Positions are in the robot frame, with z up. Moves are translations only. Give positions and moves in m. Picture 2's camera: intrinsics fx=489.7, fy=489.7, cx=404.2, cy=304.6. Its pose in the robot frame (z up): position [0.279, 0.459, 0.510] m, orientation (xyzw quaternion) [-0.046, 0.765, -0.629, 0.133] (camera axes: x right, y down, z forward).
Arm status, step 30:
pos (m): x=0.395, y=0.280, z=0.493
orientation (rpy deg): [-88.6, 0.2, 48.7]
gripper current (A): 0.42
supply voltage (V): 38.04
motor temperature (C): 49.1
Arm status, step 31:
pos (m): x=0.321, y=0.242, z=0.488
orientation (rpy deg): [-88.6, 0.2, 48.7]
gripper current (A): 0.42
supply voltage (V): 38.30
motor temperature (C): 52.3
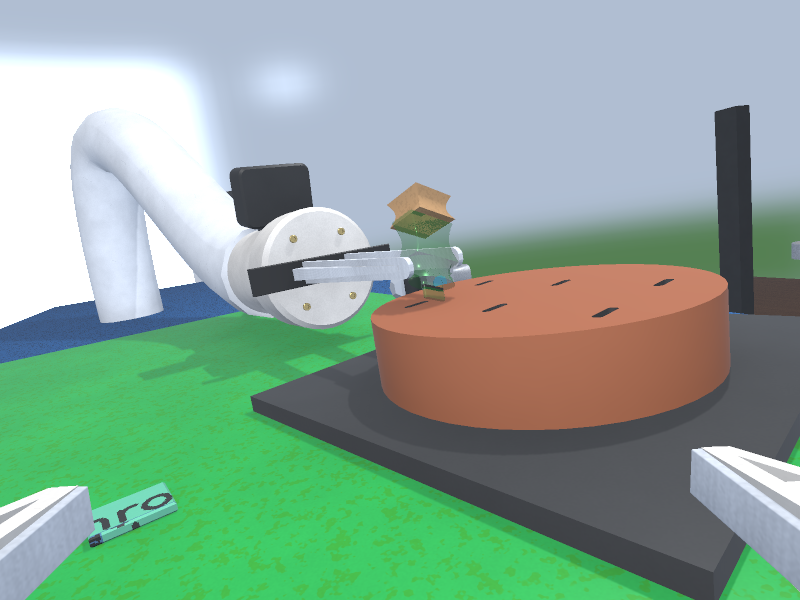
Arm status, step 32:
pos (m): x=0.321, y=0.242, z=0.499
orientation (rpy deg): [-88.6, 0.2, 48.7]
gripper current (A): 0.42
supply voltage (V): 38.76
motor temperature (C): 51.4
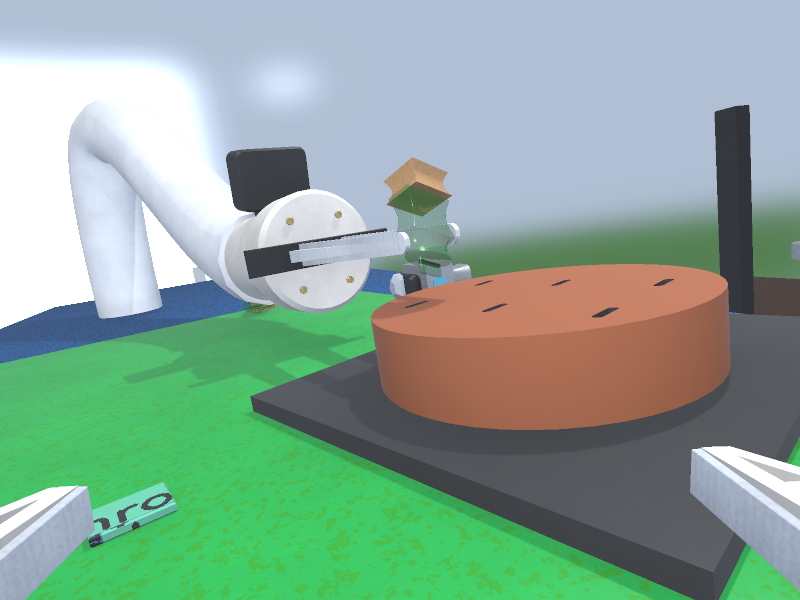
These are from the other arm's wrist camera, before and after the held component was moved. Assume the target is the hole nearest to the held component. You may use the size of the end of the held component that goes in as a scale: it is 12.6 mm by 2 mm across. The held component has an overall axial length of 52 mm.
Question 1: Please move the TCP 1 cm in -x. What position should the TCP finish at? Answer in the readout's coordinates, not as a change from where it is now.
x=0.311, y=0.242, z=0.499
